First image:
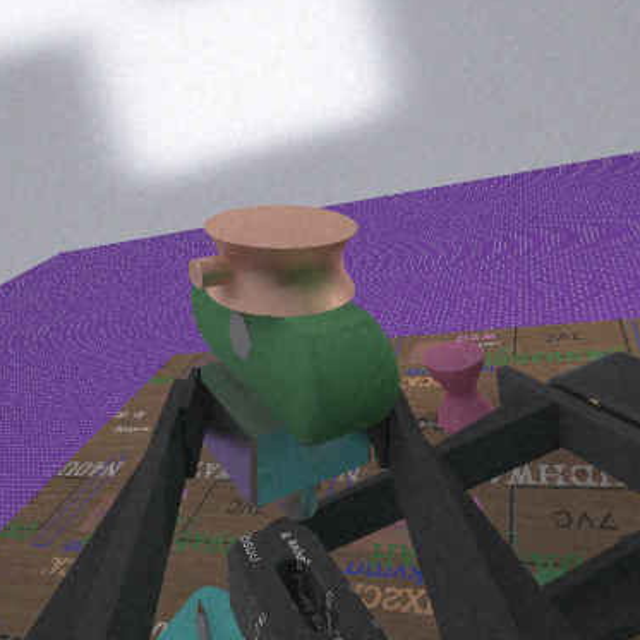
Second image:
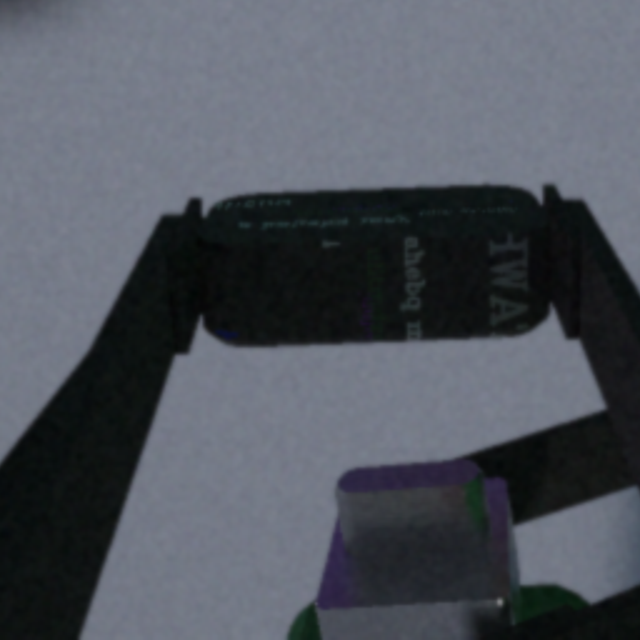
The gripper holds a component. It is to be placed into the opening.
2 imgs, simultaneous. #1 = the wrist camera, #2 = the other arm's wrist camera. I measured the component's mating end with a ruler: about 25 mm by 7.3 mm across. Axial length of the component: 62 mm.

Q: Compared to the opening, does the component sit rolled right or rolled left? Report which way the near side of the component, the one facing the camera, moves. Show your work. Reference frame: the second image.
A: Across its leading end, its midline runs from [338, 481] to [477, 470]
Matched to the opening, that would run from [337, 487] to [477, 464]
So it's rolled about 8° left
Final answer: Left
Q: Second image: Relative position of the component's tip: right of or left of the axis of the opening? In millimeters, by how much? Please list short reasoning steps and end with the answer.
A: Leading end at [407, 475], opening at [389, 314]
Gap along the axis ≈ 30.6 mm
Pushed straight in, it lands at [401, 297]
Its miss has a component of 12.1 px right
Scale that way ≈ 6.35 px/mm
Offset = 12.1 / 6.35 = 1.9 mm
Final answer: Right, 1.9 mm
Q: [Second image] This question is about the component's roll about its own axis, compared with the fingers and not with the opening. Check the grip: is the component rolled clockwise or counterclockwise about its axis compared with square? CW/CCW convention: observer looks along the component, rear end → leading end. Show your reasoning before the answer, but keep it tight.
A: Across its leading end, its midline runs from [338, 481] to [477, 470]
Square in the fingers, that would run from [341, 502] to [469, 451]
So it's rolled about 28° counterclockwise
Final answer: Counterclockwise
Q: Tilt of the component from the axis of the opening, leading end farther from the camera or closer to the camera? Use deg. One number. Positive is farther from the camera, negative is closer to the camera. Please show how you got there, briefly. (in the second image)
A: Leading end at [407, 475]
20 mm back along its center line: [426, 586]
If it were straight, that would be at [411, 588]
The difference has a component of 0.5 px farther from the camera
At about 4.29 px/mm, that's 0.5 / 4.29 = 0.1 mm
Its rear end leans asin(0.1 / 20) = 0° that way
Final answer: 0
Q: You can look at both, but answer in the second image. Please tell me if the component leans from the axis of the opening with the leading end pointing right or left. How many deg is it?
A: Left, 7°
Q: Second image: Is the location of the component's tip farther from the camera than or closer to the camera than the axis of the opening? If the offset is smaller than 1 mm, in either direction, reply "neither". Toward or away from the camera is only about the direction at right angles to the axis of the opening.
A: Farther
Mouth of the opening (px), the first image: [307, 590]
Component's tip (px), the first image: [280, 486]
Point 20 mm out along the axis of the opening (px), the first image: [304, 515]
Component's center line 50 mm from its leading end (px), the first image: [280, 282]
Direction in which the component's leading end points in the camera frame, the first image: [0.00, 0.96, 0.28]
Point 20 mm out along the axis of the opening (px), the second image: [394, 437]
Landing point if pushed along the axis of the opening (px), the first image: [285, 604]
